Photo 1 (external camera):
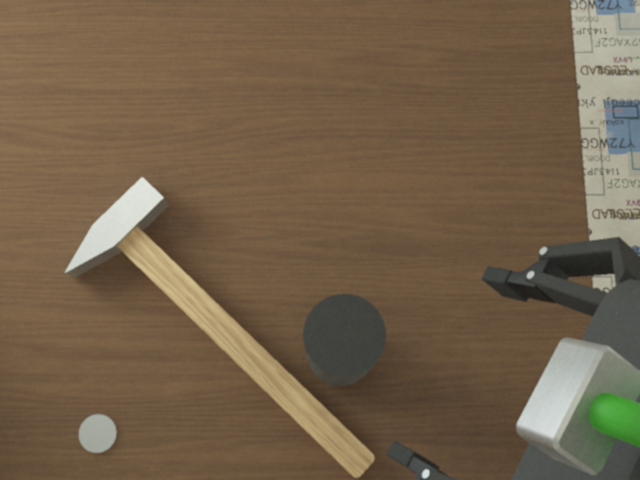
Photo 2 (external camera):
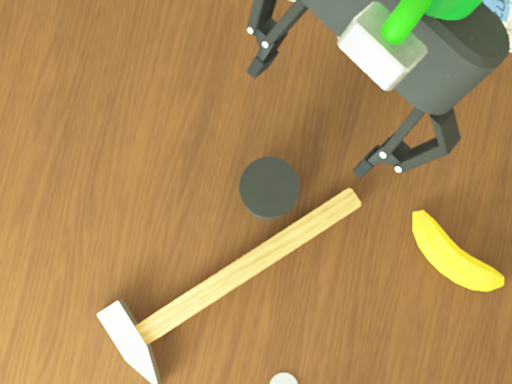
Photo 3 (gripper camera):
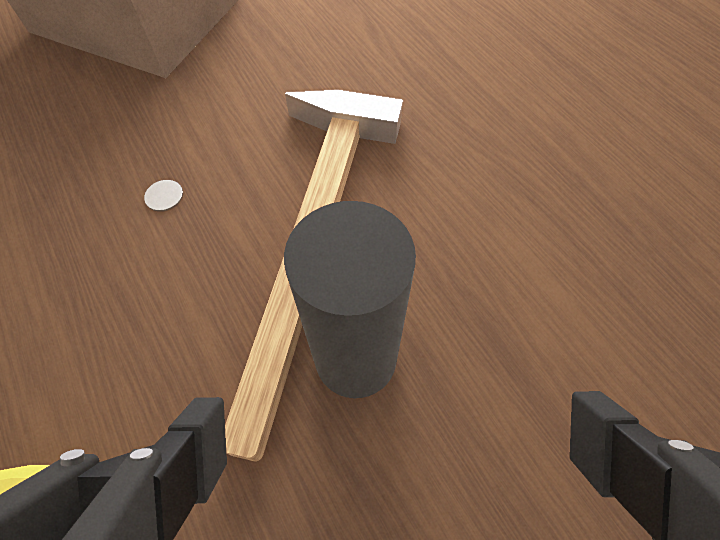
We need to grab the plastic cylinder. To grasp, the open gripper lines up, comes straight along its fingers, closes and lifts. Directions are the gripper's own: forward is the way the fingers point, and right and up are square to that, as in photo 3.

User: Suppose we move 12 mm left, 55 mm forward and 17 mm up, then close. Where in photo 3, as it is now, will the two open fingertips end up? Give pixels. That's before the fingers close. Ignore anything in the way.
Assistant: (232, 331) and (482, 327)

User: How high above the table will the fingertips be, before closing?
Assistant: 83 mm

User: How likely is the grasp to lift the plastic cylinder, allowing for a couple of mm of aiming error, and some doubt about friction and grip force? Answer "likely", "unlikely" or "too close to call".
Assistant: too close to call

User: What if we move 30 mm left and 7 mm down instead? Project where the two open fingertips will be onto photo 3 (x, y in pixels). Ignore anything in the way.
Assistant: (124, 455) and (466, 449)

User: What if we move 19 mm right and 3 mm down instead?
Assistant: (290, 440) and (632, 435)

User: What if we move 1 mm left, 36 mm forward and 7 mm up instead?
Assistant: (249, 368) and (525, 364)

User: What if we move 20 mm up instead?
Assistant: (222, 364) and (572, 359)

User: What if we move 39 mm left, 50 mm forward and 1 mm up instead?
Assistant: (162, 374) and (417, 370)

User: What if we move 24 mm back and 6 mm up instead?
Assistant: (197, 451) and (613, 444)

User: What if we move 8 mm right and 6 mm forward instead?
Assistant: (257, 422) and (587, 417)

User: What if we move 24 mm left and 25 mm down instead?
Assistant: (151, 511) and (487, 506)
